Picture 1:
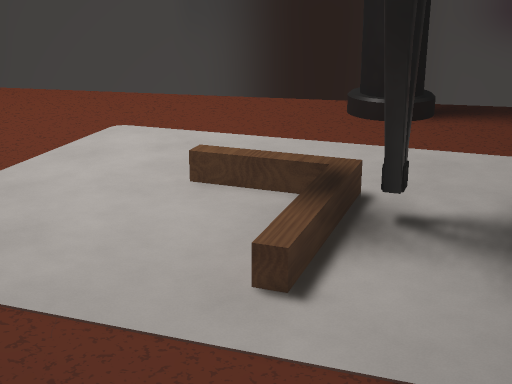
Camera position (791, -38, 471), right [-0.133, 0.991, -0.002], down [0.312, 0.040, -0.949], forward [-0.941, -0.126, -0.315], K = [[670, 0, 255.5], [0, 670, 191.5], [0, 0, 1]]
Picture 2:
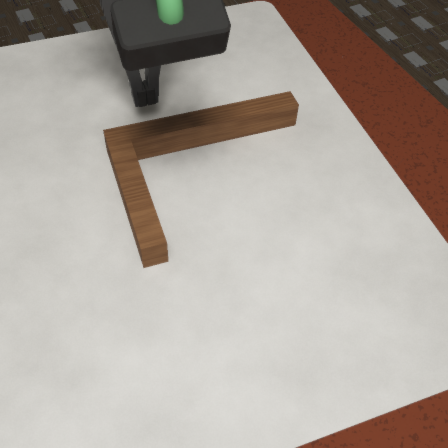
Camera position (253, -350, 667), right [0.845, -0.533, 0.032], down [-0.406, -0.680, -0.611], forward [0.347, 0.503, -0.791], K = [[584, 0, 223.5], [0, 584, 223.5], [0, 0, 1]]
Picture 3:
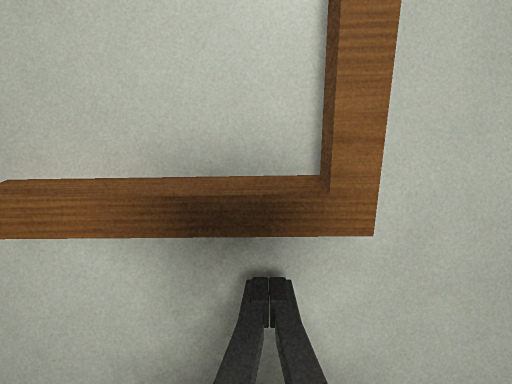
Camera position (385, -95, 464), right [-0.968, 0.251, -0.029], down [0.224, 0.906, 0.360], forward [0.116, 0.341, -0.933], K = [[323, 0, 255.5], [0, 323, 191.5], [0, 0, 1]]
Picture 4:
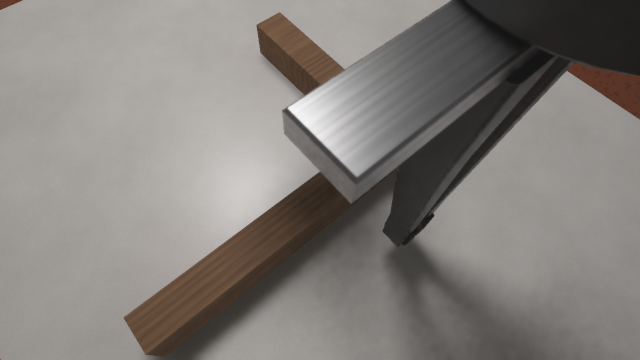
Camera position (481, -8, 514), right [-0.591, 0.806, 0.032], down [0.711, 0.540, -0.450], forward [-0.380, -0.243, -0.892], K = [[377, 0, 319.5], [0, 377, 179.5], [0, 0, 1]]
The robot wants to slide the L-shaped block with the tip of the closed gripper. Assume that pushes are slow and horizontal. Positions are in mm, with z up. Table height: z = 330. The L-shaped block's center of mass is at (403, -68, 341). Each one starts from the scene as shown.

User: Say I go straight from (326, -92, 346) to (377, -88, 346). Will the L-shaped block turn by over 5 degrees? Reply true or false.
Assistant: true

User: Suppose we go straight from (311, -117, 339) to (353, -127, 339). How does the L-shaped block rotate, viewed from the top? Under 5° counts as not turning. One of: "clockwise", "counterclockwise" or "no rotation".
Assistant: counterclockwise

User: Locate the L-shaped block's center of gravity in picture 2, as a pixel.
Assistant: (179, 154)

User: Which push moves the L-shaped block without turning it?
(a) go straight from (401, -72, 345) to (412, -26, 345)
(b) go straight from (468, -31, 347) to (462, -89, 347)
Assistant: (a)

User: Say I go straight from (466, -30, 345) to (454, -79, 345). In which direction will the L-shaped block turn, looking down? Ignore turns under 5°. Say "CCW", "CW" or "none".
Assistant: CW

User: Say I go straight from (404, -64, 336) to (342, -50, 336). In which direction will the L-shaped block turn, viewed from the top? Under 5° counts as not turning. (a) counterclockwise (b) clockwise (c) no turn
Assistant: c

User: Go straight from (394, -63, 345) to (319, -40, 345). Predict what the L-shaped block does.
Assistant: It slides along with almost no turn.

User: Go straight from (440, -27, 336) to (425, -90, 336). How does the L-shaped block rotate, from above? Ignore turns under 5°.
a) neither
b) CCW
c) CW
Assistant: c

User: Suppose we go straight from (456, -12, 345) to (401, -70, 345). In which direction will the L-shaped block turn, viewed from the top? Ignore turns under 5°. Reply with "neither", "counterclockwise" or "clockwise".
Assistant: neither

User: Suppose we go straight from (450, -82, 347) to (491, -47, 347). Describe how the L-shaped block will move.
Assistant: It slides, and turns counterclockwise by about 15° (seen from above).

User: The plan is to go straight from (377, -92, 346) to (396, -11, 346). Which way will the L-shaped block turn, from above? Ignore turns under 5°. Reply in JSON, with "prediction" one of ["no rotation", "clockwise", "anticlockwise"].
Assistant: {"prediction": "clockwise"}

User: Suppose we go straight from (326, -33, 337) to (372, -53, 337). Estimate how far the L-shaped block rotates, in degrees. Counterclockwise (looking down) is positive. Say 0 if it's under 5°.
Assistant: 0

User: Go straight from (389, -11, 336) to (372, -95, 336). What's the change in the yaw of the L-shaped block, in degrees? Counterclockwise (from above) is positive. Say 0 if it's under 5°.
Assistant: 33
